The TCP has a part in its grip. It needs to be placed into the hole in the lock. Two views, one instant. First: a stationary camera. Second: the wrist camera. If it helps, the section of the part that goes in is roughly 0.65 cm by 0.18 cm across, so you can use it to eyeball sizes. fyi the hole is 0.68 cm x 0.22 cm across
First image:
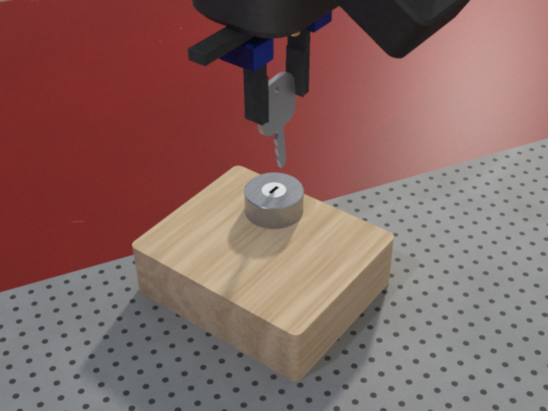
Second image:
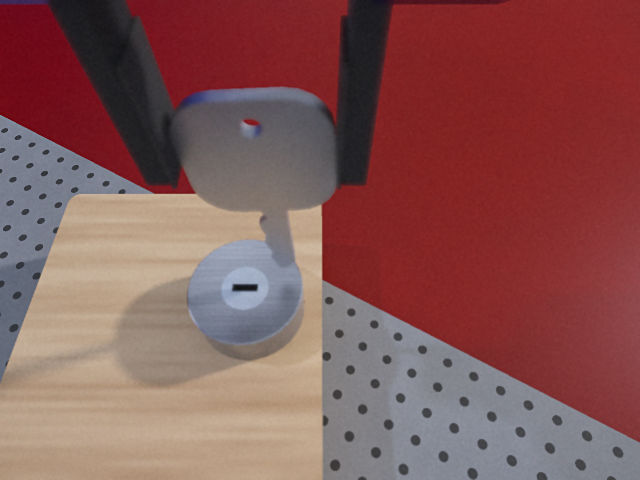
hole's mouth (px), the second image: (245, 287)
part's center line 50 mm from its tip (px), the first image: (274, 82)
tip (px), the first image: (281, 166)
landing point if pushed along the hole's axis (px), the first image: (281, 177)
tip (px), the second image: (284, 264)
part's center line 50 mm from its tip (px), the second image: (247, 105)
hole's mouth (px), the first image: (273, 189)
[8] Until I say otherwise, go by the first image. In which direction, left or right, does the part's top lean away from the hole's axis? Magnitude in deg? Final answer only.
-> left, 4 degrees
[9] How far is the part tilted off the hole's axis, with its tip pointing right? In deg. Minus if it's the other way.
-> +4
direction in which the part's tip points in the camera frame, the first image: [0.07, 0.77, 0.63]
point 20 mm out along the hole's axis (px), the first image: (273, 158)
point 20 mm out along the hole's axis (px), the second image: (231, 250)
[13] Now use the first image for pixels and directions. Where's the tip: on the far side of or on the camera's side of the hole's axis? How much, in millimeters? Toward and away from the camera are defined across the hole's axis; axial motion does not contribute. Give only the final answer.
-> far side, 10.5 mm
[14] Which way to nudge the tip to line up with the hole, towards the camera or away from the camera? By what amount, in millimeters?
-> towards, 10.5 mm
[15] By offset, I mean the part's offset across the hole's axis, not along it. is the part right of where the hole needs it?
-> yes
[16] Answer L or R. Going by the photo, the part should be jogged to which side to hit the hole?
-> L
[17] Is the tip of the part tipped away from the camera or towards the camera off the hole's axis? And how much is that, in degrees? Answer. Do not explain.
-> away, 1 degree
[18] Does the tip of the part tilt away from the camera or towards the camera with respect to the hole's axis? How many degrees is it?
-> away, 1 degree
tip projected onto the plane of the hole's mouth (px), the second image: (286, 277)
